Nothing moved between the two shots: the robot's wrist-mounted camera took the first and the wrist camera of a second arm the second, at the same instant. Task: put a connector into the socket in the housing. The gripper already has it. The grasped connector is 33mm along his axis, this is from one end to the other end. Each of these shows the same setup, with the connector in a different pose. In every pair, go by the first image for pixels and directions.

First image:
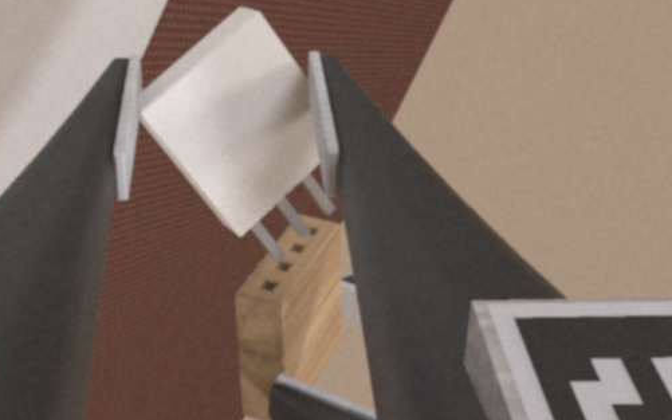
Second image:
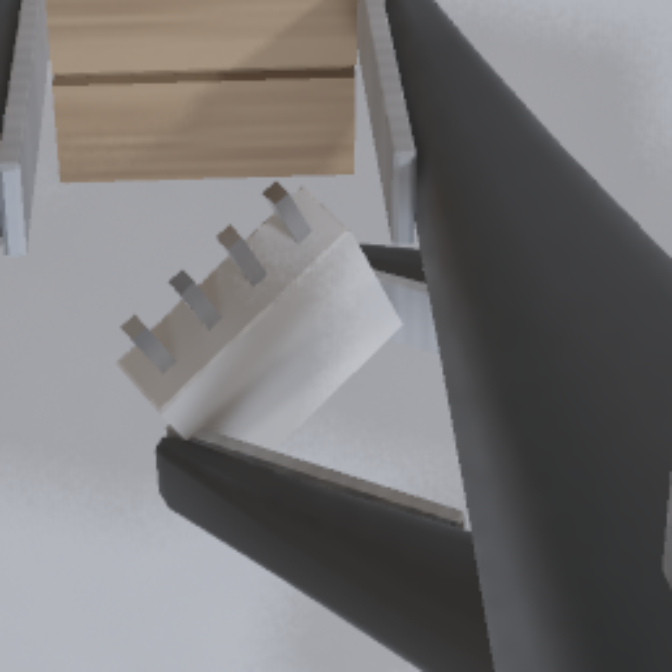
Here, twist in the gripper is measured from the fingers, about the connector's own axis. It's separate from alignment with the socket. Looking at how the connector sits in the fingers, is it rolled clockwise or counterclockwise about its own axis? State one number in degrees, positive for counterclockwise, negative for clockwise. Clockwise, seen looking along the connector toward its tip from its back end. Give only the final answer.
26.9

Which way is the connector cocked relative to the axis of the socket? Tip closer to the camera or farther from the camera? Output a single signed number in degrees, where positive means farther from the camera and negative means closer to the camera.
3.0

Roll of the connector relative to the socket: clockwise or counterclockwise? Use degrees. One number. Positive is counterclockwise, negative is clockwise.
-35.6

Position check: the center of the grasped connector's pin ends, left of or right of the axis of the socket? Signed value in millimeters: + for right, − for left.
4
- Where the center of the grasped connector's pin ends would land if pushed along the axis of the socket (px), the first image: [318, 261]

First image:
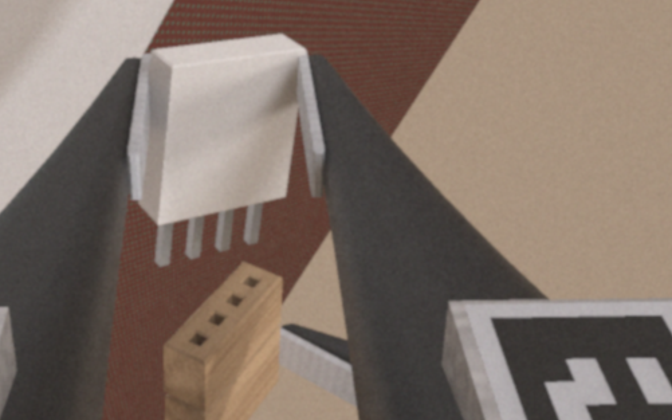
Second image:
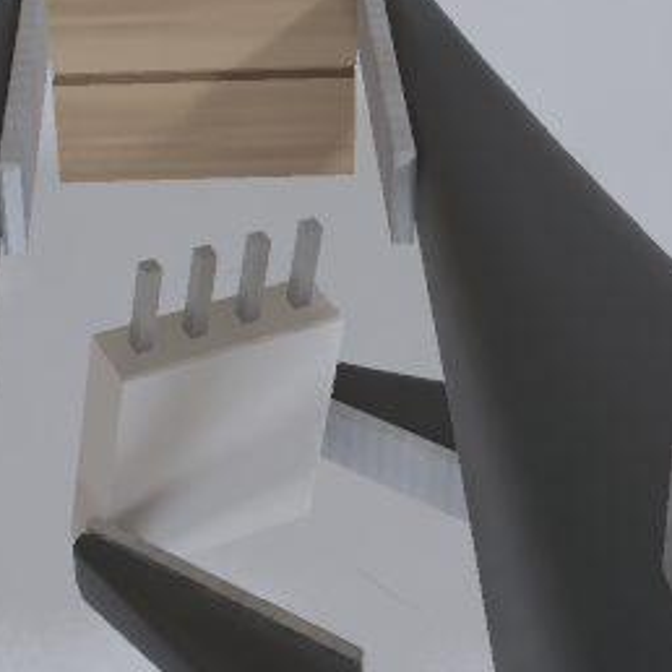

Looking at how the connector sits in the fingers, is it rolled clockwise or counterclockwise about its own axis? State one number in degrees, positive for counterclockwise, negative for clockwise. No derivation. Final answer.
30.6

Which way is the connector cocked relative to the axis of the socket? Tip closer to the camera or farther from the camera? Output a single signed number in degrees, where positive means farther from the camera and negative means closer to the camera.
-5.6

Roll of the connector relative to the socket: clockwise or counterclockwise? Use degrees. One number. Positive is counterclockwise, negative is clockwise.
-27.1

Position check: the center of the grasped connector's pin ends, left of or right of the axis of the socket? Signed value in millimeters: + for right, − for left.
-3
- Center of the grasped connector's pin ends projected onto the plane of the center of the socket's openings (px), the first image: [207, 310]

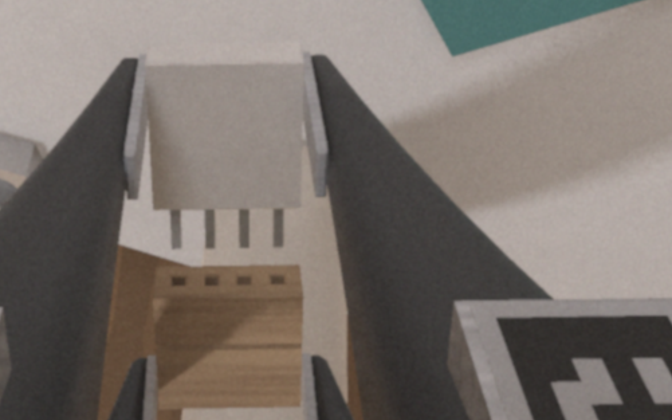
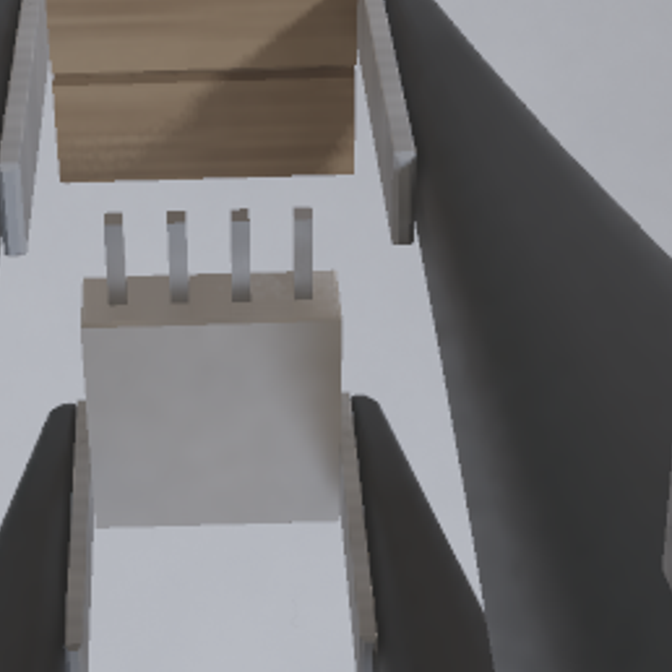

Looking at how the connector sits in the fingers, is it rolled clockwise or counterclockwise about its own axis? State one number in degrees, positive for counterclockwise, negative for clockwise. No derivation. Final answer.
0.0

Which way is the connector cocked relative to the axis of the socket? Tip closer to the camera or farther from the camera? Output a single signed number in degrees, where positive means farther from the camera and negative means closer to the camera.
0.0

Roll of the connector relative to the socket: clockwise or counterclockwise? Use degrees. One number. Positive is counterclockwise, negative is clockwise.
0.0

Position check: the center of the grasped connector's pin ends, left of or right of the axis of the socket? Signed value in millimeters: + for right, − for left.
0
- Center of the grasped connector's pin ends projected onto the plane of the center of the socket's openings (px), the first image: [227, 279]

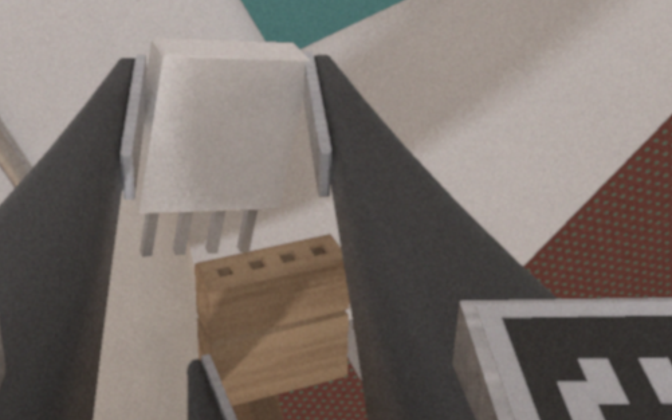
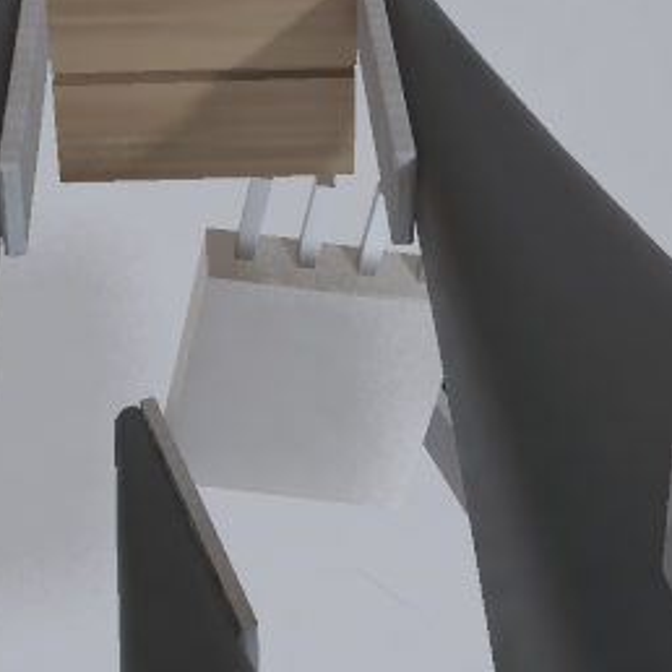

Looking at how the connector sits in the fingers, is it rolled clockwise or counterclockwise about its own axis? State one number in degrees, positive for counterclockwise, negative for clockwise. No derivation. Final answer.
18.5

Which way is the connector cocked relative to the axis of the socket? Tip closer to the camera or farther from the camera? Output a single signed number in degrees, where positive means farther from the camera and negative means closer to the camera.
-3.2

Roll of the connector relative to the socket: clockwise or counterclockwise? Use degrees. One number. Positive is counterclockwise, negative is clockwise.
0.4

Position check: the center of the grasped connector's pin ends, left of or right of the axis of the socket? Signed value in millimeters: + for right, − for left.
-12
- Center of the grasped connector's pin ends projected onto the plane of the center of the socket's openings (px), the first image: [196, 274]
